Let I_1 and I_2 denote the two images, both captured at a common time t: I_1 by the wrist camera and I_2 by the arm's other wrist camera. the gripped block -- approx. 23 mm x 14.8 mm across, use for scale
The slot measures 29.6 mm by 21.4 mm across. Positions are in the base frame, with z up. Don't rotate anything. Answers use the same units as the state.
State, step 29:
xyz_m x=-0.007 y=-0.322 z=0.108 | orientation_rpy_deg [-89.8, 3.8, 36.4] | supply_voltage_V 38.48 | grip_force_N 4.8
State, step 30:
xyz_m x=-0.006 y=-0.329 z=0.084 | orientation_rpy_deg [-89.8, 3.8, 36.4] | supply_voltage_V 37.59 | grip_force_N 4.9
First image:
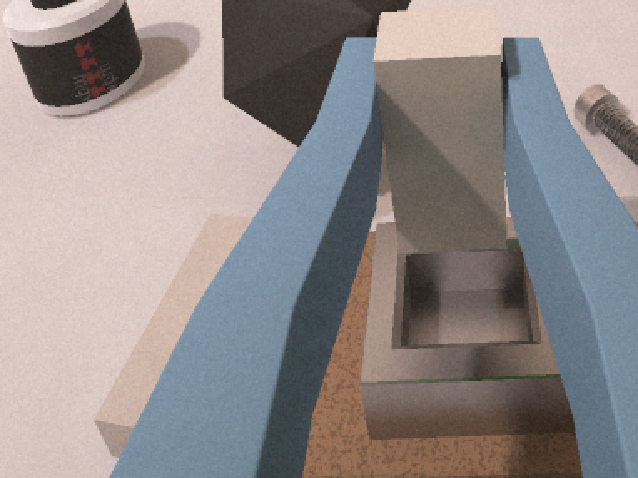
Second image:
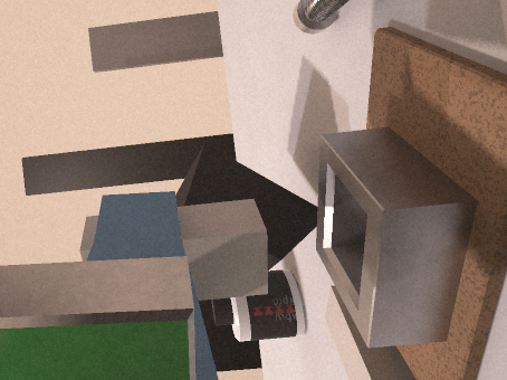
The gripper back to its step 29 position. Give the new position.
x=-0.007 y=-0.322 z=0.108

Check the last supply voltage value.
37.59 V

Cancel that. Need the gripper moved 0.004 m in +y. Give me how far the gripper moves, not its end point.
x=0.000 y=0.004 z=0.000
